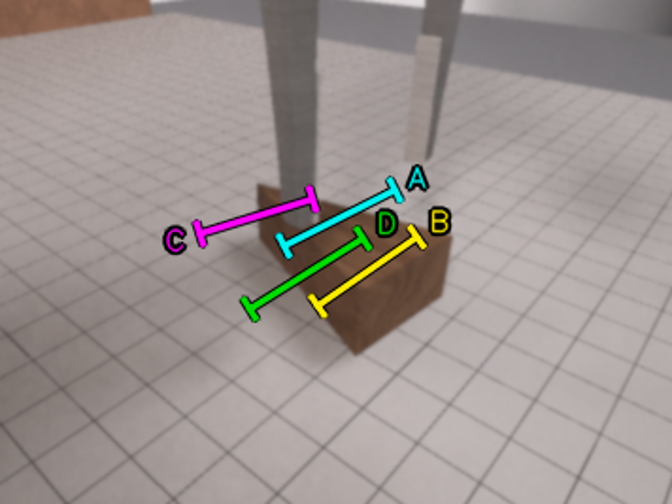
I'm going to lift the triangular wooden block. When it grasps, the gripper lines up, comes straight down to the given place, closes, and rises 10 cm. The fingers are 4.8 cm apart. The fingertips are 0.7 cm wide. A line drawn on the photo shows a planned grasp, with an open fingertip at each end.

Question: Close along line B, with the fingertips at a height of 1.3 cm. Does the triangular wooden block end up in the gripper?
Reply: Yes
